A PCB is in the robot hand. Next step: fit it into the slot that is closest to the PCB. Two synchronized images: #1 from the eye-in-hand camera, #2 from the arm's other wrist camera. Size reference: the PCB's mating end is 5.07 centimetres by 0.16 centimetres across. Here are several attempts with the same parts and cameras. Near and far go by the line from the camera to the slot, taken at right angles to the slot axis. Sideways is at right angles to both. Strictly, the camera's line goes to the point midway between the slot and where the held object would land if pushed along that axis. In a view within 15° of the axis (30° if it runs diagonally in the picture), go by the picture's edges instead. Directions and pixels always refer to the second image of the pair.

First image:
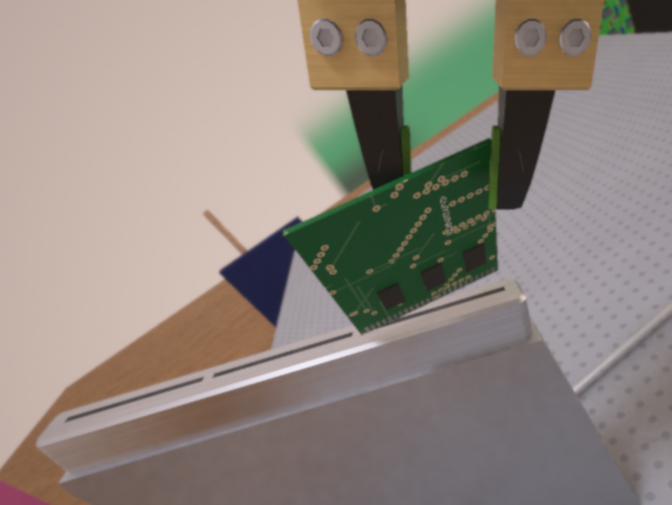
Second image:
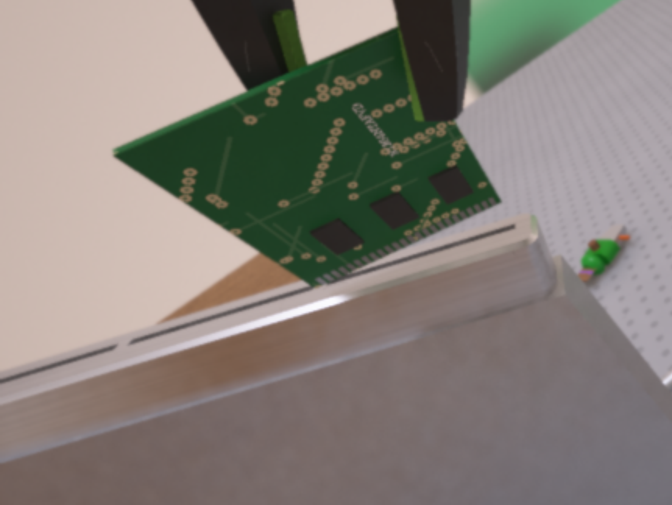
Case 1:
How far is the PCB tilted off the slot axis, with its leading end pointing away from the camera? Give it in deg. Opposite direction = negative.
+30
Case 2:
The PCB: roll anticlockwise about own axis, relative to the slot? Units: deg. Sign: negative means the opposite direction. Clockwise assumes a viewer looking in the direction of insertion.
+11
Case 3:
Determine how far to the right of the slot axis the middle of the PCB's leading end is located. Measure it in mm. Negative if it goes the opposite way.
-1
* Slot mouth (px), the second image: [420, 254]
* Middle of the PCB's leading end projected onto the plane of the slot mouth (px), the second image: [419, 261]

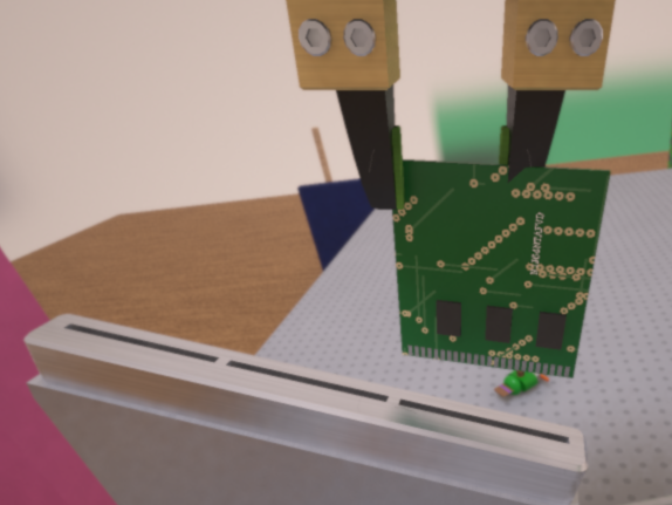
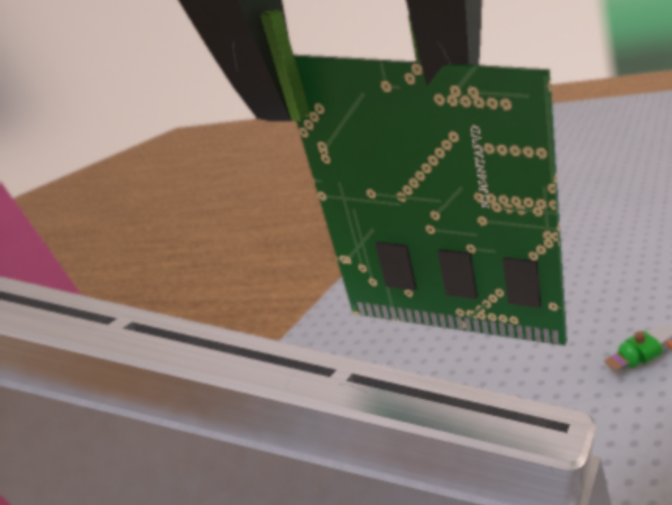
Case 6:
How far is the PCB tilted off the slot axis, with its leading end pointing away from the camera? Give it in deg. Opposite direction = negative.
-3
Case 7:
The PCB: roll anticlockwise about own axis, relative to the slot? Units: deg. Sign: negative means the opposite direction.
-3
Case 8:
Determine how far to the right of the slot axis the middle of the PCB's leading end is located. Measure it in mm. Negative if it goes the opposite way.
0
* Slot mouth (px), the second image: [457, 402]
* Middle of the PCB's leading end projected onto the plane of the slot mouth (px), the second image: [458, 377]

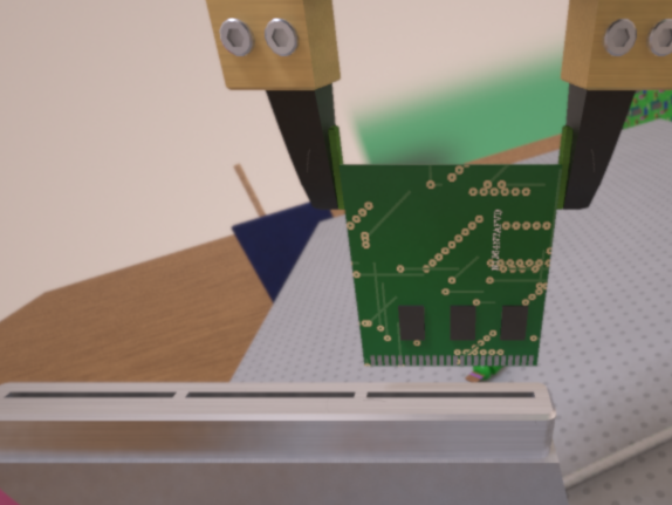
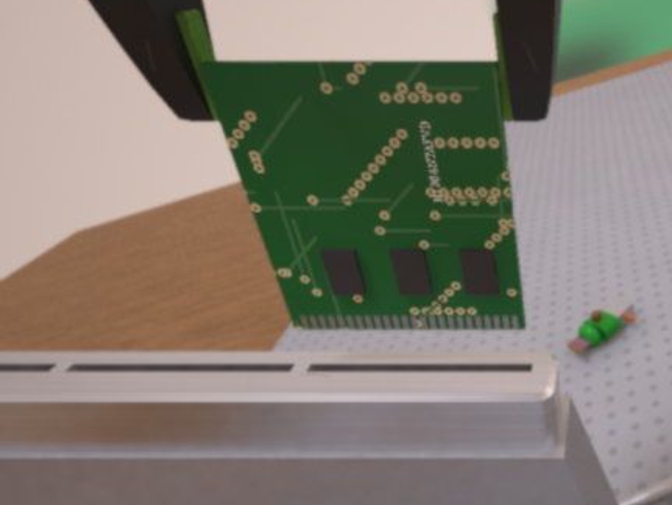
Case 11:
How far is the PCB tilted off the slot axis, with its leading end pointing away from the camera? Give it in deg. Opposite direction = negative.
0
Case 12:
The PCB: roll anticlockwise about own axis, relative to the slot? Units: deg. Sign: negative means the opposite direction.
0
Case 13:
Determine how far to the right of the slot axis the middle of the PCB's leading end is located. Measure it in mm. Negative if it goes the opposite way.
0
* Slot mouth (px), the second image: [420, 367]
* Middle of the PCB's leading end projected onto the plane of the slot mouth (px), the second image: [420, 367]
